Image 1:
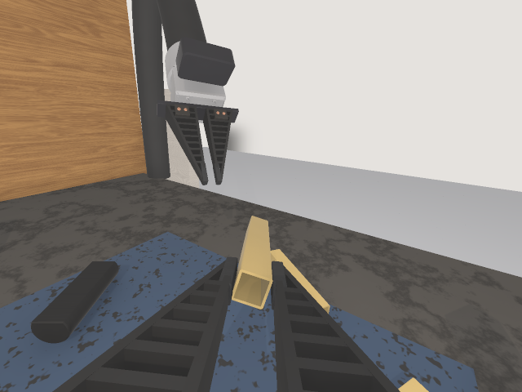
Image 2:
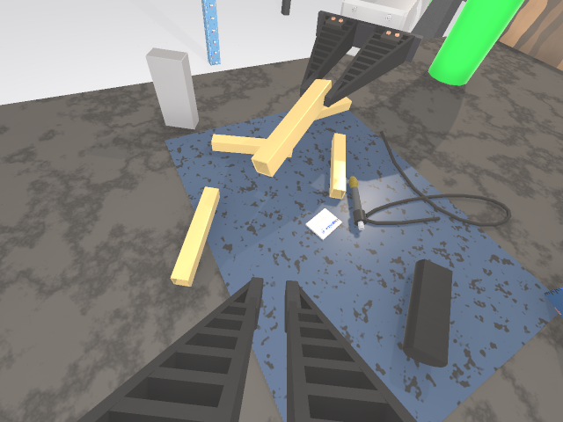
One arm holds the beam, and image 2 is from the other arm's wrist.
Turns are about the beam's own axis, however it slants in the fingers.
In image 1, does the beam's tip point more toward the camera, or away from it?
away
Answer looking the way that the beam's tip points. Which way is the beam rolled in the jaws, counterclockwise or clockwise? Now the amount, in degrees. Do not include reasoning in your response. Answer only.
14 degrees clockwise
